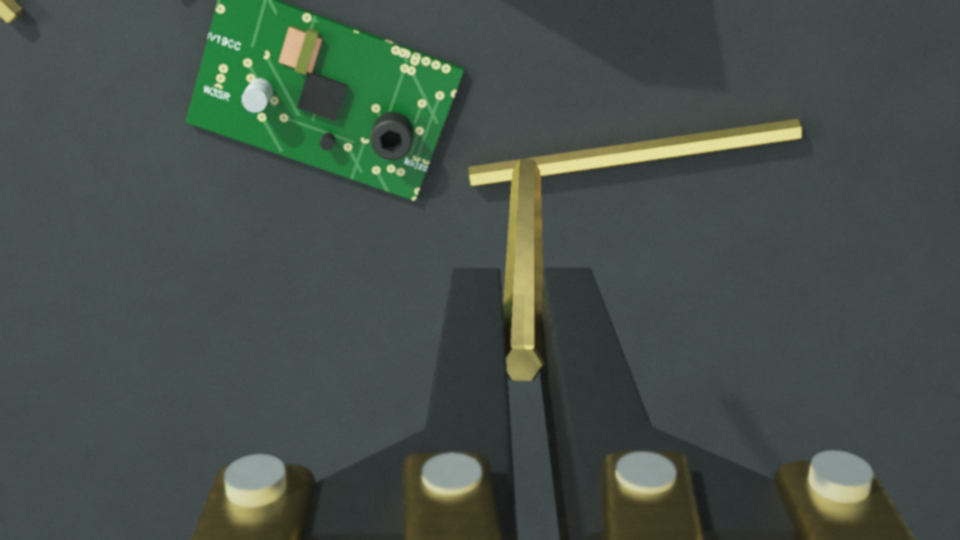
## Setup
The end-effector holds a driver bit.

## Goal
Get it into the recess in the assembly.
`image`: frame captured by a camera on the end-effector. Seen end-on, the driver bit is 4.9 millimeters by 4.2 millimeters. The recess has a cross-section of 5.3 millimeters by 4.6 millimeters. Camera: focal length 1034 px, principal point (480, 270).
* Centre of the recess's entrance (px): (391, 141)
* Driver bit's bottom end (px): (526, 170)
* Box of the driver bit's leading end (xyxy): [513, 158, 539, 182]
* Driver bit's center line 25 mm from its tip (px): (525, 216)
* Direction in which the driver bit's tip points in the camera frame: [0.05, -0.37, 0.93]
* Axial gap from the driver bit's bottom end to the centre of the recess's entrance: 44.7 mm
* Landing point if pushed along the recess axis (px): (515, 96)
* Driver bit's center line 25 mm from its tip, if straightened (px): (534, 228)
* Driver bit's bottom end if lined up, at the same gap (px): (374, 223)
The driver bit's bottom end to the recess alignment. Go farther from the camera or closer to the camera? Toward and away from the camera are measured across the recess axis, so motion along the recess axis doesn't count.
Farther
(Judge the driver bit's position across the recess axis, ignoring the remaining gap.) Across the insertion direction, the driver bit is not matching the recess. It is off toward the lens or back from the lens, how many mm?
Toward the lens, 11.2 mm.
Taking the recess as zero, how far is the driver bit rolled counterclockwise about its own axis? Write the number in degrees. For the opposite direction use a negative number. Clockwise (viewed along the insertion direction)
21
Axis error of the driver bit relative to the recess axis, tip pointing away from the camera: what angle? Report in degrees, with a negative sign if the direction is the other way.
4
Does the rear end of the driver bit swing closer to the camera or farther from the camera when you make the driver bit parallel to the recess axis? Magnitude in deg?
4 degrees farther
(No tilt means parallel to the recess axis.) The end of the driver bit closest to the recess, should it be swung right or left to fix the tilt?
It should be swung left.
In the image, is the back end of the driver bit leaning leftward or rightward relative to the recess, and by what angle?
Leftward, 4°
